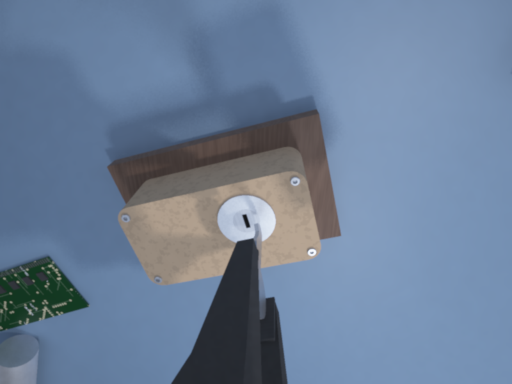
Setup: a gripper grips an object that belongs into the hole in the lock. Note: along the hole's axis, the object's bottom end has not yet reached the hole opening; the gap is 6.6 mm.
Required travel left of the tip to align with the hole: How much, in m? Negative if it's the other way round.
0.0062

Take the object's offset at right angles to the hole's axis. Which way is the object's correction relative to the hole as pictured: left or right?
Left

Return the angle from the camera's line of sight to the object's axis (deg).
34°

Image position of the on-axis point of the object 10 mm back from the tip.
(257, 238)

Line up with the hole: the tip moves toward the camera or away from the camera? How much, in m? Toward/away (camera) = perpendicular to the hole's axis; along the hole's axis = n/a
away, 0.0019 m

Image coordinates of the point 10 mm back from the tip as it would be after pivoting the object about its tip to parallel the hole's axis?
(257, 238)

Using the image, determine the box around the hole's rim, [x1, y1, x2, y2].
[241, 213, 250, 228]

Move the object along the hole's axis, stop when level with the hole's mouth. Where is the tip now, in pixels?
(258, 219)

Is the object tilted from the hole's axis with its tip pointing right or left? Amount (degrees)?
0°

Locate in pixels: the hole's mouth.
(246, 221)

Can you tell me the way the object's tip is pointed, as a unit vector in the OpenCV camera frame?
[0.04, -0.46, 0.89]

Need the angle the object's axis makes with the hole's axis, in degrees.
0°
